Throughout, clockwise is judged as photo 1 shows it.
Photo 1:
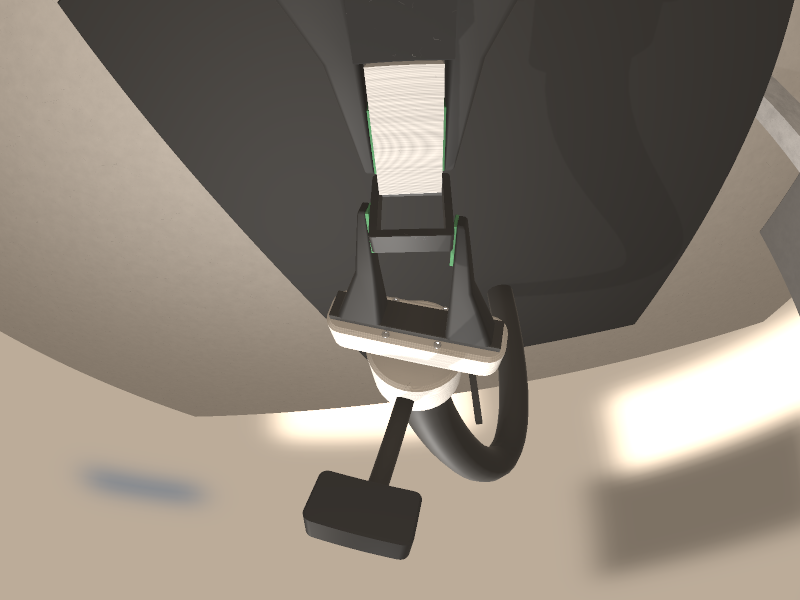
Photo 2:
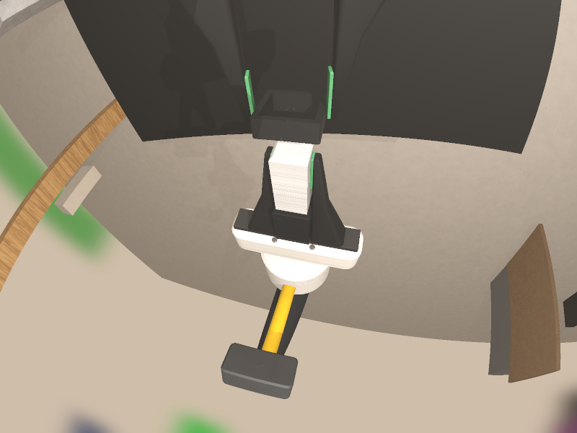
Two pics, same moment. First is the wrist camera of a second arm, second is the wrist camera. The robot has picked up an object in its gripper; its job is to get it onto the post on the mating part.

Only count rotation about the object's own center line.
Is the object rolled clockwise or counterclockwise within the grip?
counterclockwise

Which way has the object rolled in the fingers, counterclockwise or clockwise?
counterclockwise
